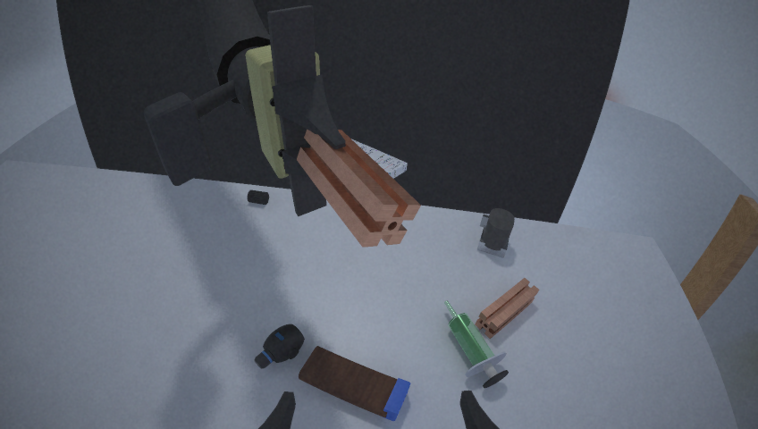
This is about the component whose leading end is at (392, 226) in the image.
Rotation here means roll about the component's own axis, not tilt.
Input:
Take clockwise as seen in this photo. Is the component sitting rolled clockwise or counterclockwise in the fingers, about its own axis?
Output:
clockwise
